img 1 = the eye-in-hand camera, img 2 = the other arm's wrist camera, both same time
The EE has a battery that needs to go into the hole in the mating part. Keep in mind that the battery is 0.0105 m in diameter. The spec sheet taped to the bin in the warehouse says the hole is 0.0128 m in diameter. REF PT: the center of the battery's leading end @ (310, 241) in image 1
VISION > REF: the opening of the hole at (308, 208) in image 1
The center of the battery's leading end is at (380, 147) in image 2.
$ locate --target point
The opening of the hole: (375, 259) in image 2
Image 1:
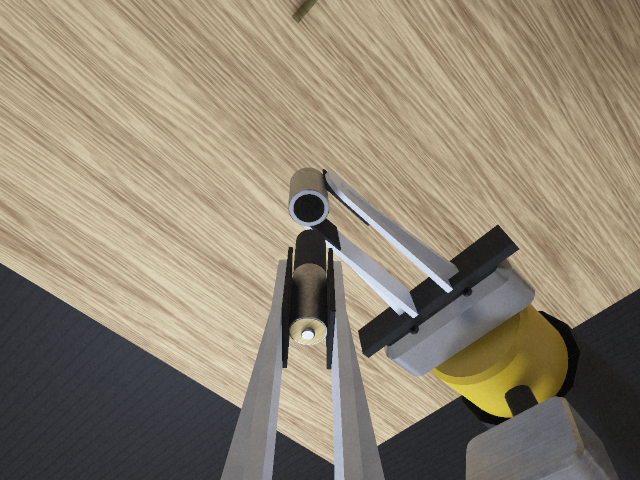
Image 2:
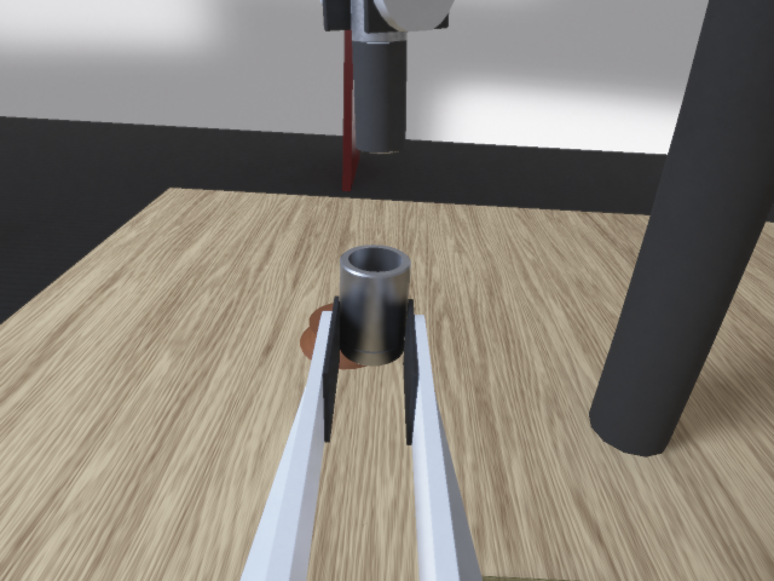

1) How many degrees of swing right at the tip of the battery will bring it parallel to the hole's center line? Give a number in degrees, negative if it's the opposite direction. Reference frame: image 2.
-3
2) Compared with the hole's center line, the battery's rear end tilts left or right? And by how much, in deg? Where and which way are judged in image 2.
3° left
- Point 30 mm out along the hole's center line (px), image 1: (310, 246)
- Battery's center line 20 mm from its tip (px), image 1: (309, 275)
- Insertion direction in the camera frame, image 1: [-0.03, -0.49, 0.87]
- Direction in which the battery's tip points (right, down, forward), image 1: [0.01, -0.52, 0.85]
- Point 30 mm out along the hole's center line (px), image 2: (381, 129)
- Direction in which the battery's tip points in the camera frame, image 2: [0.01, 0.87, 0.49]
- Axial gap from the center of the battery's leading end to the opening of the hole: 26 mm
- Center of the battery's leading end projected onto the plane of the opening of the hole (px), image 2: (376, 259)
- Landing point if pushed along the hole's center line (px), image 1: (309, 208)
